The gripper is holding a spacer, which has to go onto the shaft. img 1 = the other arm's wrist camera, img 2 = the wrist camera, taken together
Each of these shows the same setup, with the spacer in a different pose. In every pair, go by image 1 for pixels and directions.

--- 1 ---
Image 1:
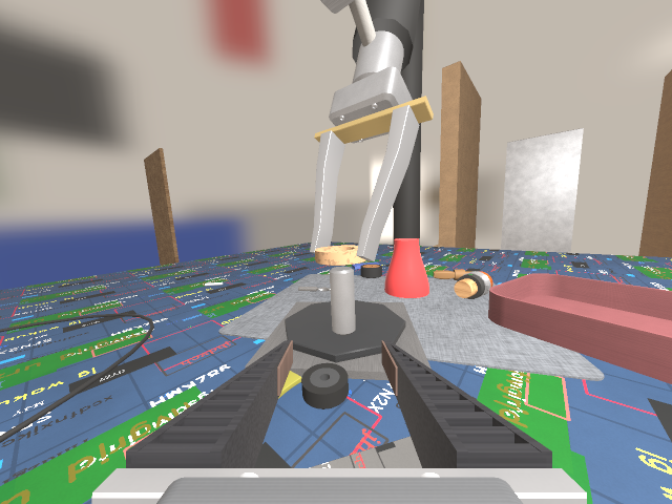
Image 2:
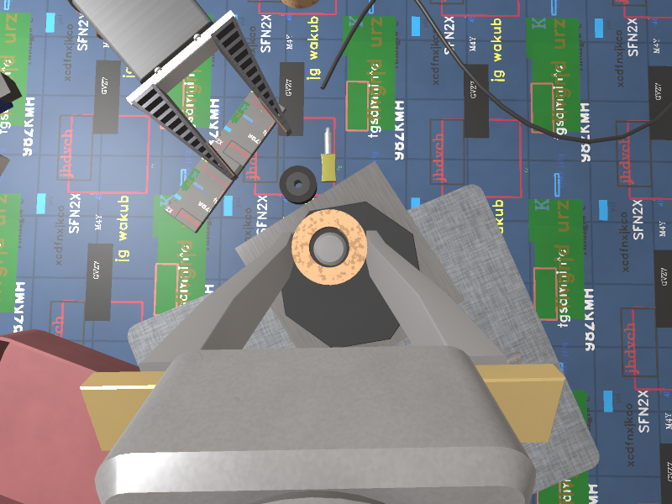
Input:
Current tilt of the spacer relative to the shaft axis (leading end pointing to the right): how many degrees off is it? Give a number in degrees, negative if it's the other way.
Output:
0
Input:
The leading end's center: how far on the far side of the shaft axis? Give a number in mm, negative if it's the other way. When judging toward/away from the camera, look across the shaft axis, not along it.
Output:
0.0
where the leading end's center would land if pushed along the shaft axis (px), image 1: [341, 268]
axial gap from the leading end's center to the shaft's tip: 7.3 mm

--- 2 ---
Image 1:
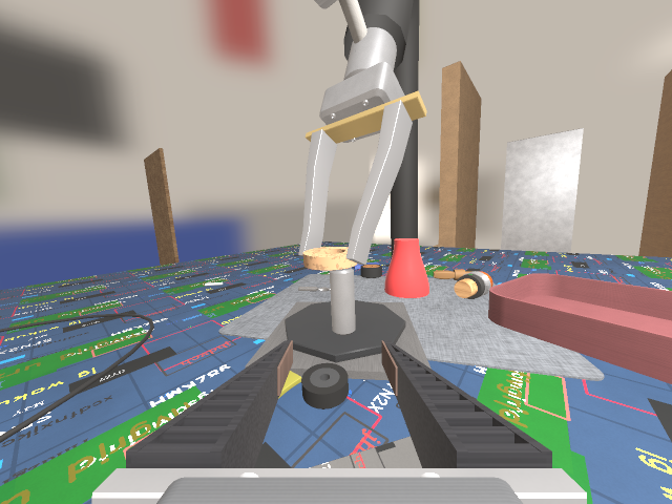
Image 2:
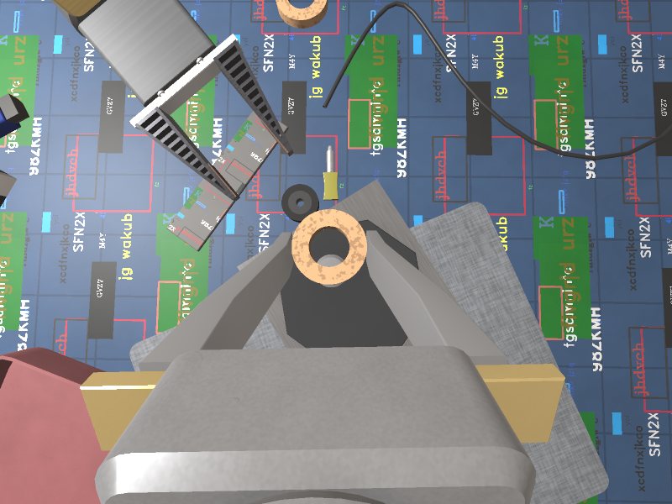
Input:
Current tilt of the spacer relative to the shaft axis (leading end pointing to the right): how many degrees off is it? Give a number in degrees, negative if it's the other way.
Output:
0
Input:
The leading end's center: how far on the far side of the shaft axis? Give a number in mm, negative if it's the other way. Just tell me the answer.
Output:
-10.8
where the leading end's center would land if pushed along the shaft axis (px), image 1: [331, 271]
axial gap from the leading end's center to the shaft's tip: 7.0 mm

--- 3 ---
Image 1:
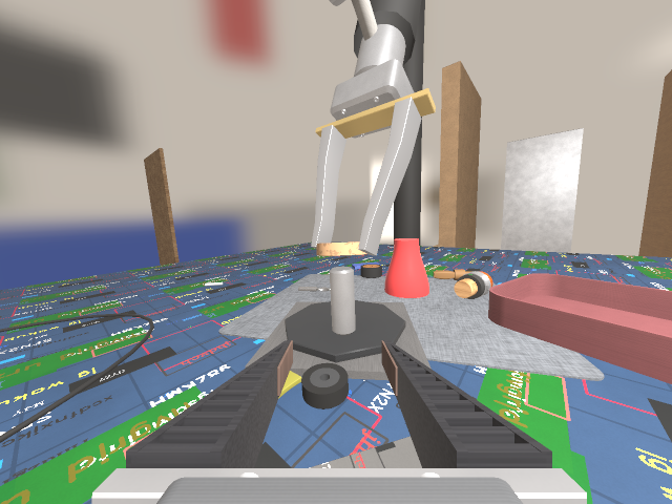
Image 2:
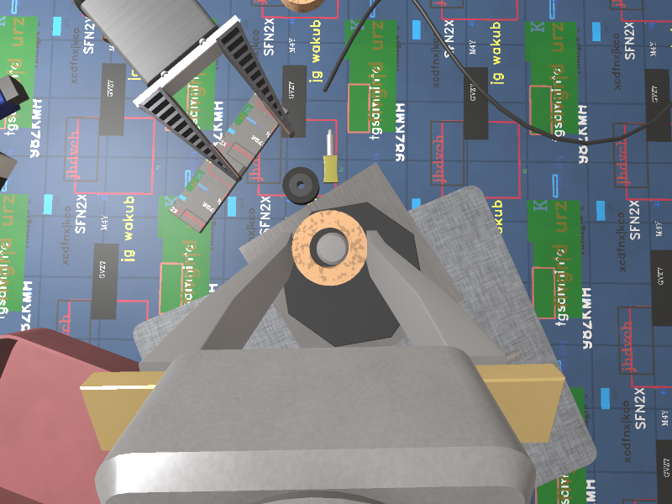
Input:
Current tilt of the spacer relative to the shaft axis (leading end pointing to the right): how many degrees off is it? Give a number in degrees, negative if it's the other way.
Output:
-1
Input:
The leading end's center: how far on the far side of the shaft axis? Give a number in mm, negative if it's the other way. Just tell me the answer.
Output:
-1.2
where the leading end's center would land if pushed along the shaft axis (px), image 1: [343, 268]
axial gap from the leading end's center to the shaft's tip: 12.2 mm

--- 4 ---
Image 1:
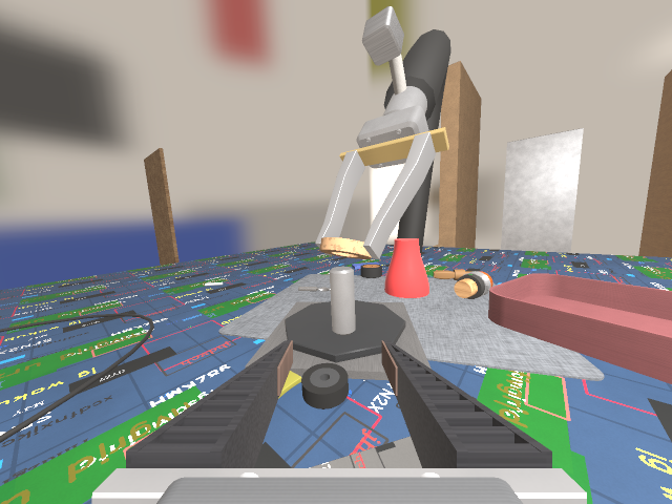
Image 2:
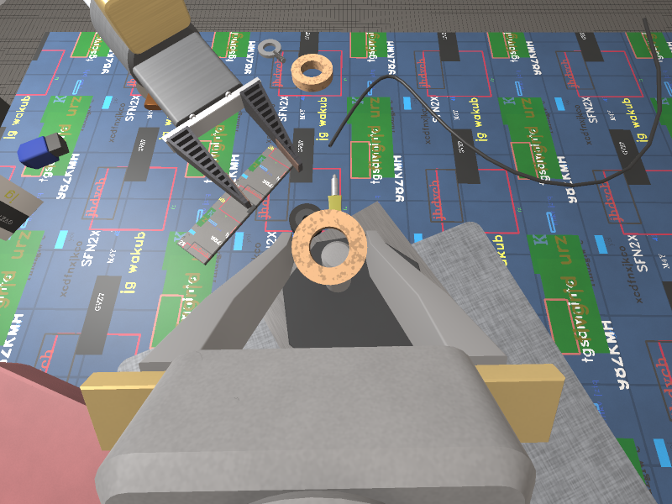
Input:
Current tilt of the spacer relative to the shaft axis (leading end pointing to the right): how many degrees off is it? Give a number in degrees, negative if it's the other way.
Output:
-11
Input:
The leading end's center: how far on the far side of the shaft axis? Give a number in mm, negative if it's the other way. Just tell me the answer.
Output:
-2.8
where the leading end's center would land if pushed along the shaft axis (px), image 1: [345, 269]
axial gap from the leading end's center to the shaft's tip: 12.3 mm

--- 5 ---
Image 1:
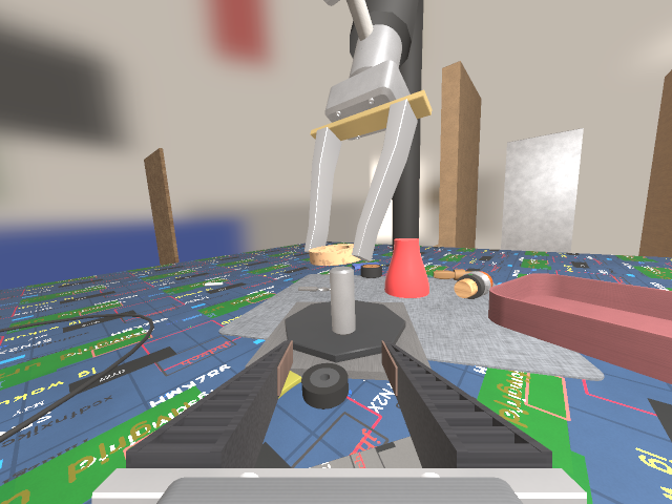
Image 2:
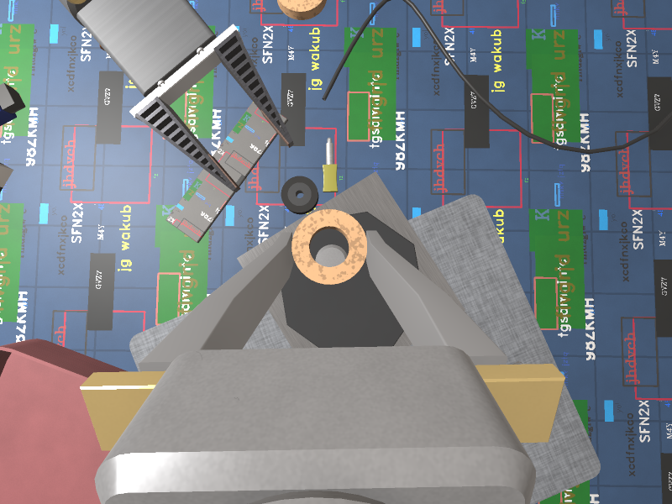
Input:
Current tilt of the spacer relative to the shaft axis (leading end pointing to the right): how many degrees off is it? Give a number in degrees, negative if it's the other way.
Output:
3
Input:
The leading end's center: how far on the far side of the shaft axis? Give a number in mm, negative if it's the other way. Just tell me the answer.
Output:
-6.6
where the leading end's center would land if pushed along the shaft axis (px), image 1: [337, 270]
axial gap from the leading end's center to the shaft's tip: 9.0 mm
